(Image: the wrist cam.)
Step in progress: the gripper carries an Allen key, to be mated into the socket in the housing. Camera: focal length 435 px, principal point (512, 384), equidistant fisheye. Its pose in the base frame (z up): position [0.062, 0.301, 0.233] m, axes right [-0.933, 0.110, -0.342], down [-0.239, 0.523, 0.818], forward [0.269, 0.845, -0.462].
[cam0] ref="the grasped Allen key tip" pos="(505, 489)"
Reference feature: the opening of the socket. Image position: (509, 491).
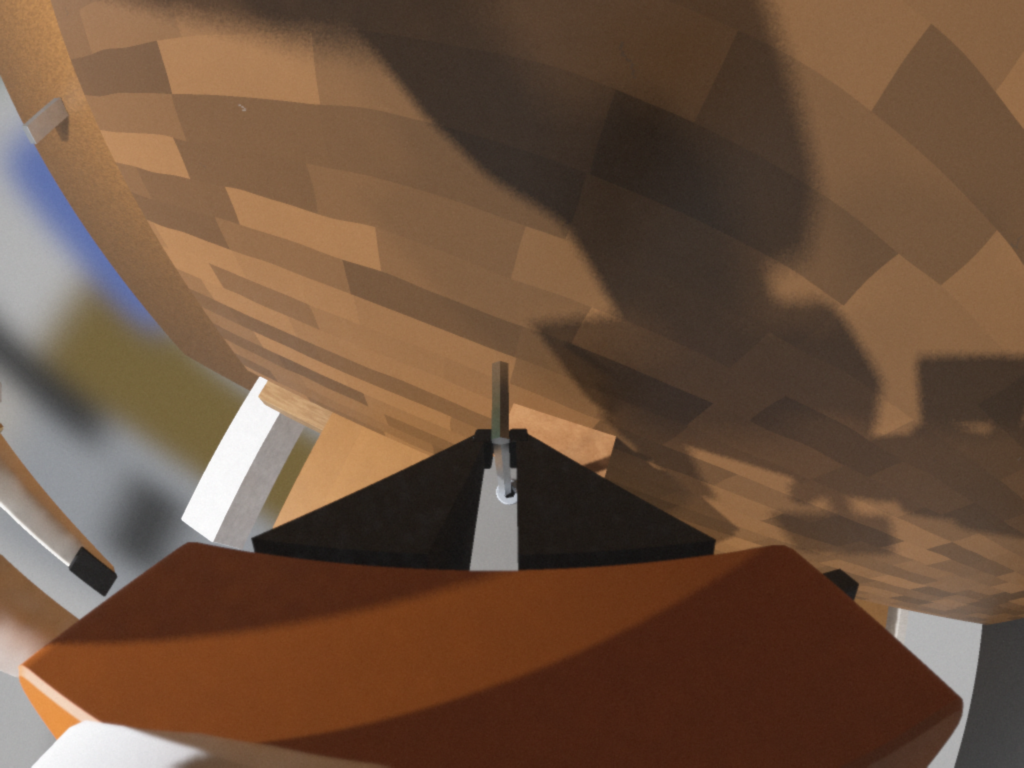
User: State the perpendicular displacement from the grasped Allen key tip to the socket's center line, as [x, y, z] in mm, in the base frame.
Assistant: [-2.2, 0.3, -0.1]
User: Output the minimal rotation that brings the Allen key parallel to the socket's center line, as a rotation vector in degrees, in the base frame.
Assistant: [1, 0, -1]
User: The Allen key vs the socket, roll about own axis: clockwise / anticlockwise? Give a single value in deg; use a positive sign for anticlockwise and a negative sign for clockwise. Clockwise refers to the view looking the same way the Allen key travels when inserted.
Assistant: 21
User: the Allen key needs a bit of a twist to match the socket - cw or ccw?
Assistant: cw
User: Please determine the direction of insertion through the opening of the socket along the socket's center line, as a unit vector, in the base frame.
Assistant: [0.12, 0.99, 0.00]
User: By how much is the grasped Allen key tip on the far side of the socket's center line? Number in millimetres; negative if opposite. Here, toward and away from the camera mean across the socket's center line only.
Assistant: 0.7
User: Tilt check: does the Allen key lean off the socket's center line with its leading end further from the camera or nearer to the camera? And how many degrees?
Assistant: 0°
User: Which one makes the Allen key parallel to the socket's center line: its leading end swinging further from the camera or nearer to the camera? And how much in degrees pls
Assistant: 0°
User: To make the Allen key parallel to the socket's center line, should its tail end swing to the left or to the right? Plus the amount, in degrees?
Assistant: Right, 1°
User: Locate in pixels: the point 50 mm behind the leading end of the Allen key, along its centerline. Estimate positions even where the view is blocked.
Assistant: (502, 456)
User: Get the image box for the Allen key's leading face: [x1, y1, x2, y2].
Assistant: [500, 484, 510, 494]
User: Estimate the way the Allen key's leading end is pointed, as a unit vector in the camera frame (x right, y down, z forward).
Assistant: [0.01, 0.48, 0.87]
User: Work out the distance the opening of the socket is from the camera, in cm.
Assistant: 21.9 cm
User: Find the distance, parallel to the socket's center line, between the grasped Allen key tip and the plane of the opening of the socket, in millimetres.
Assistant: 1.5 mm
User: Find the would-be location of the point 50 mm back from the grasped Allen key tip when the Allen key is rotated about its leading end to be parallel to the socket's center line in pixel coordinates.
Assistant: (504, 455)
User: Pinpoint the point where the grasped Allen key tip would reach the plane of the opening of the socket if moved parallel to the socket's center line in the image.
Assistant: (505, 490)
